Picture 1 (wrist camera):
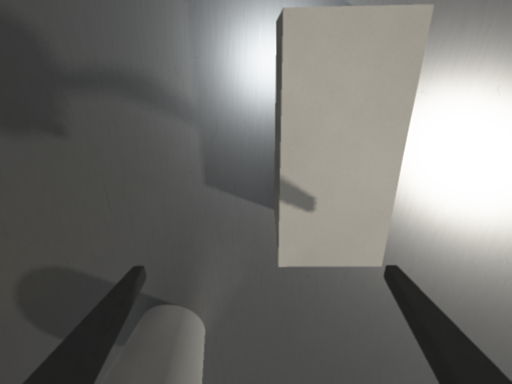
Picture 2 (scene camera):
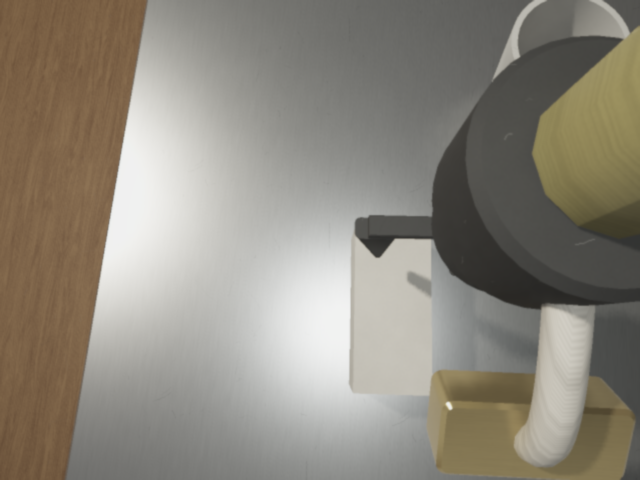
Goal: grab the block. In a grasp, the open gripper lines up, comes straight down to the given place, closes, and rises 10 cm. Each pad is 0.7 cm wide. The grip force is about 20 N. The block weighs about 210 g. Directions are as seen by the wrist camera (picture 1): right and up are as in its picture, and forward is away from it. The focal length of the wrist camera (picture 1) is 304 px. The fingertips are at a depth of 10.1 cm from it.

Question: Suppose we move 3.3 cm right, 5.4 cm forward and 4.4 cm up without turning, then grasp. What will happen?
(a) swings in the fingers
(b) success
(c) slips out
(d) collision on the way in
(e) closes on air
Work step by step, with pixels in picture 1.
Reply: Open fingertips: (248, 158) and (404, 157)
Their height above the table: 1.2 cm
Way in: clear.
The fingers overlap it by 4.0 cm from their tips.
Width at the pads: 4.5 cm
Once gripped, the pads press on it head-on.
Weight: about 210 g
Center of mass: (327, 141), 1.3 cm horizontally from the middle of where it's gripped
The pads can hold that.
Answer: b

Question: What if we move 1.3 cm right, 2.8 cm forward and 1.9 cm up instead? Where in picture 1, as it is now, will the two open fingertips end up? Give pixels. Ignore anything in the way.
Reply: (200, 210) and (388, 208)

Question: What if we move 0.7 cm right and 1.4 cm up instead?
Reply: (167, 229) and (406, 227)

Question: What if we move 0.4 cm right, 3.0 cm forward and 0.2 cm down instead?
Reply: (180, 258) and (363, 258)

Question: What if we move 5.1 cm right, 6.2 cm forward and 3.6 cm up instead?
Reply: (281, 175) and (430, 173)

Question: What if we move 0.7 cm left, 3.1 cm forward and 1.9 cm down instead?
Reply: (156, 296) and (338, 296)

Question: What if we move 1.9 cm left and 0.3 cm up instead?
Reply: (88, 263) and (325, 262)

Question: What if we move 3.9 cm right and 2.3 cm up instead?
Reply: (262, 203) and (503, 201)

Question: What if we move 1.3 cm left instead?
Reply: (107, 271) and (345, 271)
